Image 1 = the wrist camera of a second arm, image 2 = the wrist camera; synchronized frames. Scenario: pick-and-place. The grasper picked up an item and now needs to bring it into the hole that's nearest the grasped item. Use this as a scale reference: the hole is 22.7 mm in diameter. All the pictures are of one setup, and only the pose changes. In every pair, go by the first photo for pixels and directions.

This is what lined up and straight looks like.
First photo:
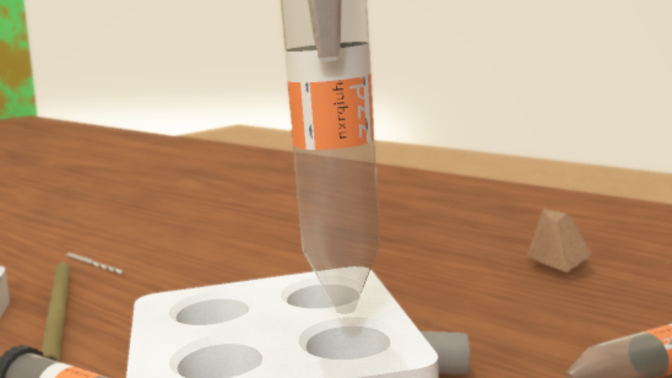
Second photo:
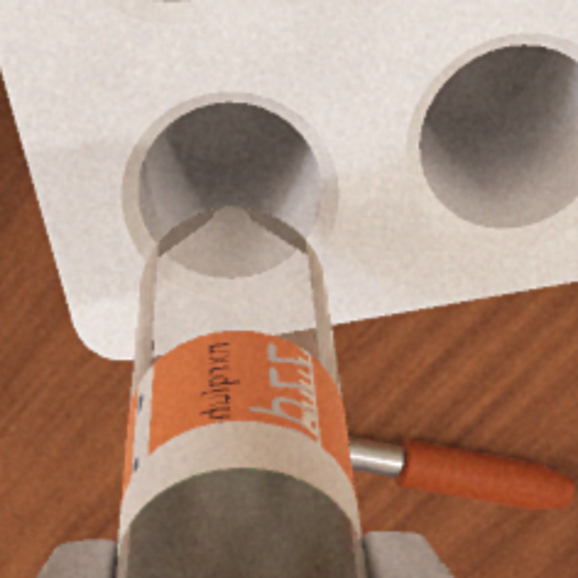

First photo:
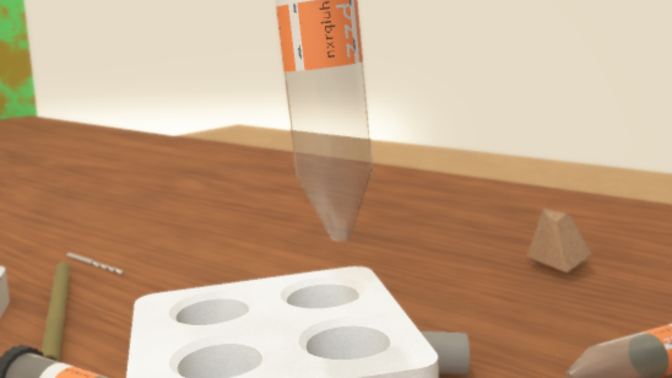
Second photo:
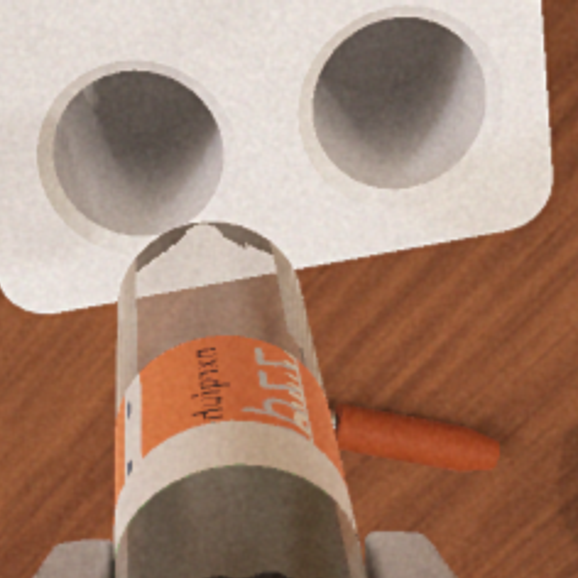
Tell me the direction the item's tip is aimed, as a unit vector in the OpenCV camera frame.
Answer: [0.12, 0.96, 0.27]

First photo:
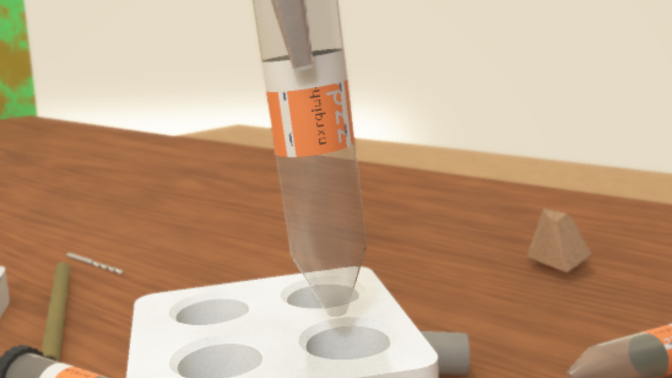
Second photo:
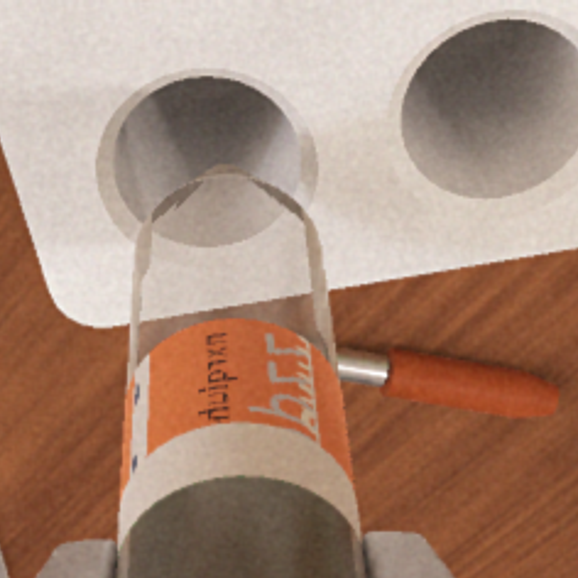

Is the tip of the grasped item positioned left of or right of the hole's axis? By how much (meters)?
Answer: left, 0.0022 m

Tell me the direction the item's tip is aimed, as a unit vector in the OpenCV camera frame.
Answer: [0.15, 0.94, 0.30]

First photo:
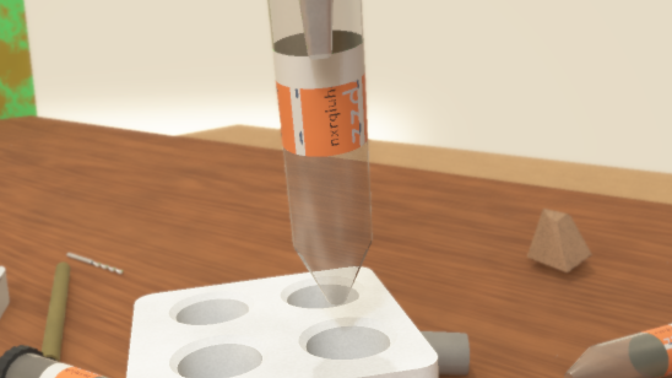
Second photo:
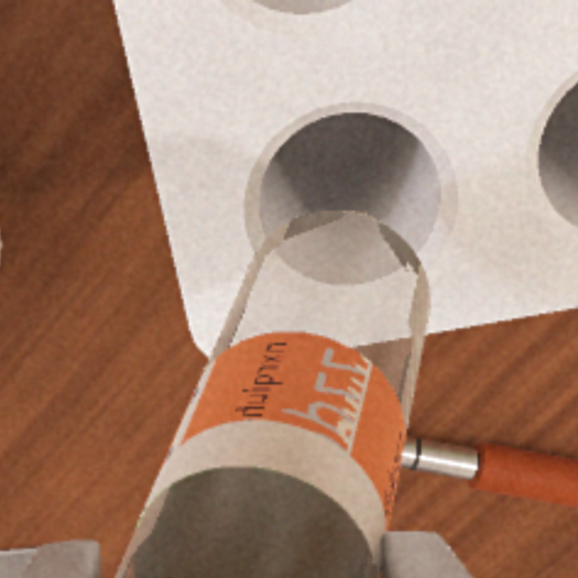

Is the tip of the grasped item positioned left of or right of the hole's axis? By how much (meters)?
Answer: left, 0.0020 m

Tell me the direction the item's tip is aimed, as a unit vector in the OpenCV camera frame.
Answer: [0.10, 0.86, 0.50]

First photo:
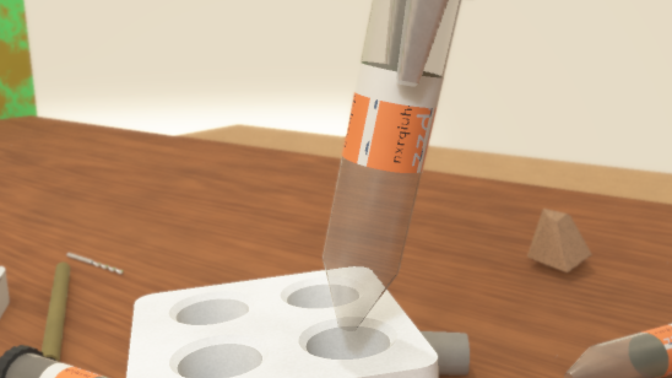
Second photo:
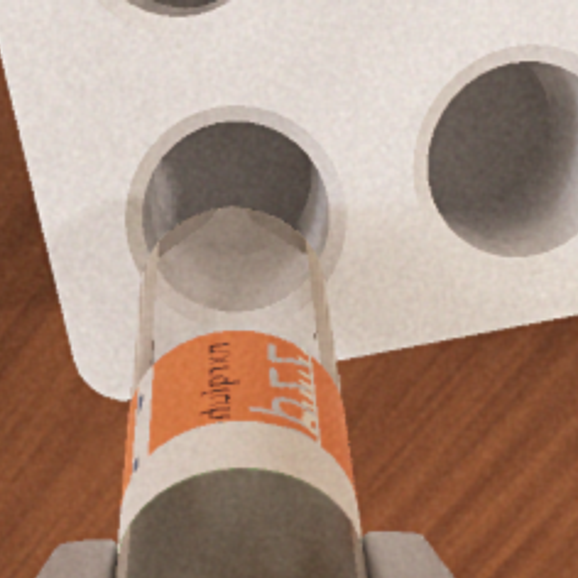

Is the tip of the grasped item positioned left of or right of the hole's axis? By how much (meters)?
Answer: right, 0.0001 m

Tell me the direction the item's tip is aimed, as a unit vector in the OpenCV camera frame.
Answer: [-0.16, 0.93, 0.32]
